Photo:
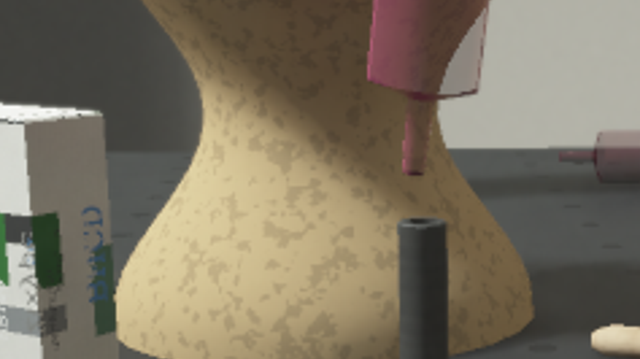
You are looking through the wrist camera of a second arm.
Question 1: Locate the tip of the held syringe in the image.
(412, 173)
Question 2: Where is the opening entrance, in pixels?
(422, 221)
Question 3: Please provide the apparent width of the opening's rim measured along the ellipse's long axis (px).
32 px
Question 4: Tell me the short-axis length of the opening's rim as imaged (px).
6 px
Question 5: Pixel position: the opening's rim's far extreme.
(422, 218)
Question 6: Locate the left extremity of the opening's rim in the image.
(406, 221)
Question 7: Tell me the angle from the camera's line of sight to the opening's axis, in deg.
80°
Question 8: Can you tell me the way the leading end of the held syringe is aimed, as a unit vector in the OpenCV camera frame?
[-0.14, 0.96, 0.24]
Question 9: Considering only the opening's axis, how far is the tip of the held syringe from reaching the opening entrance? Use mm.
5.0 mm
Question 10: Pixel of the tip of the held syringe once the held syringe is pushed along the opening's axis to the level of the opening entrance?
(413, 196)
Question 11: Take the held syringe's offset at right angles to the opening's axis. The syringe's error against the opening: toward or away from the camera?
Away
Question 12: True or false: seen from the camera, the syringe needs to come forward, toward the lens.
True
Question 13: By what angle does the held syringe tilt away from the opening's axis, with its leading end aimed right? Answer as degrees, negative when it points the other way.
-7
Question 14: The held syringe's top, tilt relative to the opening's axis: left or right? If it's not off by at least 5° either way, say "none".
Right
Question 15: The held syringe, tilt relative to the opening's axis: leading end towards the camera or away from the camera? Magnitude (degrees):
Away, 3°
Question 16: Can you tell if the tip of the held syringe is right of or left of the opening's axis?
Left
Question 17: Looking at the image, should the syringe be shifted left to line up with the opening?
No
